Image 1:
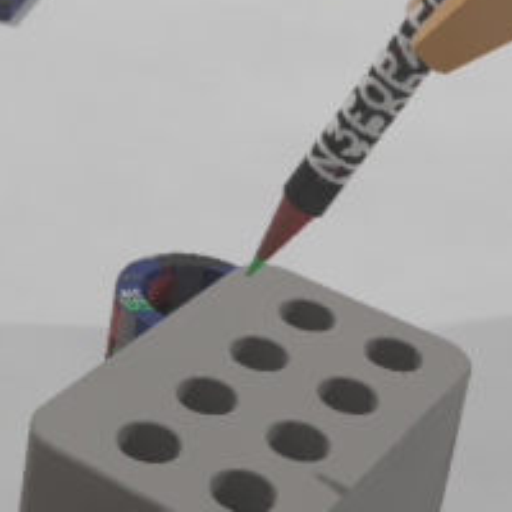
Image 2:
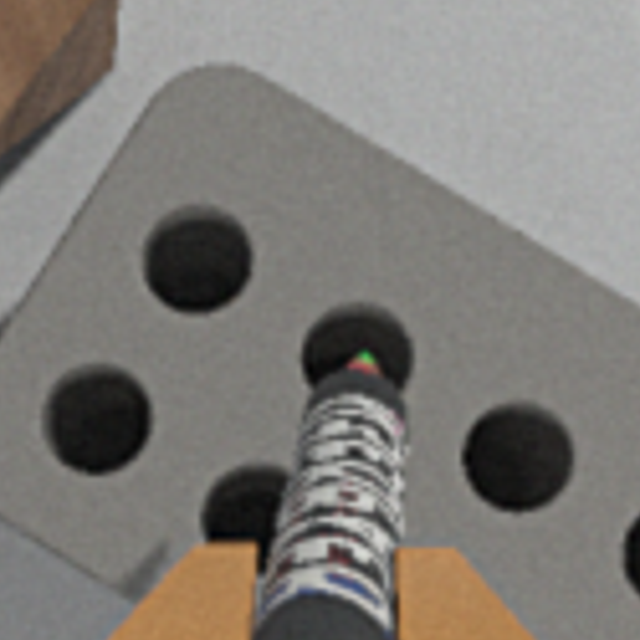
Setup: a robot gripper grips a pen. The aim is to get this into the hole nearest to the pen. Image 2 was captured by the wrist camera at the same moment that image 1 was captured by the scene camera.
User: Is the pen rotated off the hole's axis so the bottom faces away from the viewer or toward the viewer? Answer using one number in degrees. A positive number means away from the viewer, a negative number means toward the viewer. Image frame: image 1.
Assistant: 3
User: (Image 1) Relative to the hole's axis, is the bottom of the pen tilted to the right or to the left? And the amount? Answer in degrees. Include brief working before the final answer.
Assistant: Bottom at (248, 275)
30 mm back along its center line: (355, 130)
If it were straight, that would be at (278, 96)
The difference has a component of 81.0 px to the right
At about 6.85 px/mm, that's 81.0 / 6.85 = 11.8 mm
Its top leans asin(11.8 / 30) = 23° that way, so its bottom points to the left
Answer: 23° left
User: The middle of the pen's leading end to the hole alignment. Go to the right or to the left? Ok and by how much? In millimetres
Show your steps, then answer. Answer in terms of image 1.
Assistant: Bottom at (248, 275), hole at (207, 395)
Gap along the axis ≈ 22.3 mm
Pushed straight in, it lands at (226, 399)
Its miss has a component of 20.0 px to the right
Scale that way ≈ 6.41 px/mm
Offset = 20.0 / 6.41 = 3.1 mm
Answer: 3.1 mm left
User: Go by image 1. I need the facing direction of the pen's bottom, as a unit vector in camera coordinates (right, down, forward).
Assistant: [-0.50, 0.78, 0.37]
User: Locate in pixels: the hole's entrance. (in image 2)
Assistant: (356, 357)
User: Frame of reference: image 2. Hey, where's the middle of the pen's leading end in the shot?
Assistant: (364, 359)
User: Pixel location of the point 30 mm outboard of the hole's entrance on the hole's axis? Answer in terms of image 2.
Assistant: (376, 303)
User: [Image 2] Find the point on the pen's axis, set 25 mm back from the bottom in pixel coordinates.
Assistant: (349, 460)
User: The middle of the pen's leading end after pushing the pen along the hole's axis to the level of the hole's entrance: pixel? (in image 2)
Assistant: (351, 393)
